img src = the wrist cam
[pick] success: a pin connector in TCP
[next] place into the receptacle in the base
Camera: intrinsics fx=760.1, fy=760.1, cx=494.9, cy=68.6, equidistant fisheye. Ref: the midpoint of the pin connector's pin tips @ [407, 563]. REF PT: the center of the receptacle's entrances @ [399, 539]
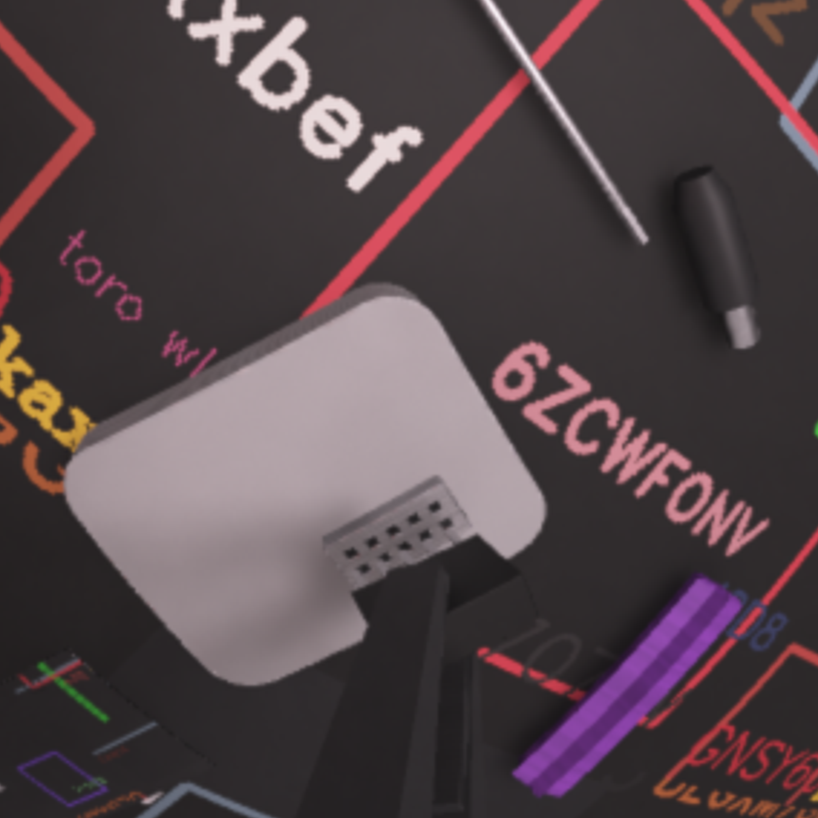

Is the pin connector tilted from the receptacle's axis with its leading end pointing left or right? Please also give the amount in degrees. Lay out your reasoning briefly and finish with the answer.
Leading end at [407, 563]
20 mm back along its center line: [446, 611]
If it were straight, that would be at [431, 619]
The difference has a component of 17.4 px right
At about 5.68 px/mm, that's 17.4 / 5.68 = 3.1 mm
Its tail end leans asin(3.1 / 20) = 9° that way, so its leading end points left
Answer: 9 deg left
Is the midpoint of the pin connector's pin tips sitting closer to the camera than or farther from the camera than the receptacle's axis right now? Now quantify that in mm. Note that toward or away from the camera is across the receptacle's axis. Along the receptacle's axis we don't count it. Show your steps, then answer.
Leading end at [407, 563], receptacle at [399, 539]
Gap along the axis ≈ 10.6 mm
Pushed straight in, it lands at [396, 537]
Its miss has a component of 3.2 px closer to the camera
Scale that way ≈ 3.87 px/mm
Offset = 3.2 / 3.87 = 0.8 mm
Answer: 0.8 mm closer
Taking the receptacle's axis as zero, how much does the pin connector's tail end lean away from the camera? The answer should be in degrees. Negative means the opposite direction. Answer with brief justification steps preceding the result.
If it were straight, the pin connector would be seen about 35° from end-on
It's seen about 34° from end-on
Its tail end leans 35 - 34 = 1° closer to the camera, so its leading end points farther from the camera
Answer: -1
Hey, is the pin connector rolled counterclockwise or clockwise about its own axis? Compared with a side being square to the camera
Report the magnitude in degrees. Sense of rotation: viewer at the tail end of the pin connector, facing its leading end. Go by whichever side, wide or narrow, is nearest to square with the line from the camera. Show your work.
Across its leading end, its midline runs from [357, 585] to [455, 540]
Square to the camera, that would run from [362, 593] to [450, 532]
So it's rolled about 12° clockwise
Answer: 12 deg clockwise
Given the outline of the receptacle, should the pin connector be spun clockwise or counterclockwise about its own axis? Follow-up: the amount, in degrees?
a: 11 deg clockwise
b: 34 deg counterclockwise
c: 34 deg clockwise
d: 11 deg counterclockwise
d
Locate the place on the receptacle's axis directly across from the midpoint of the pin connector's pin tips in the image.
[410, 565]
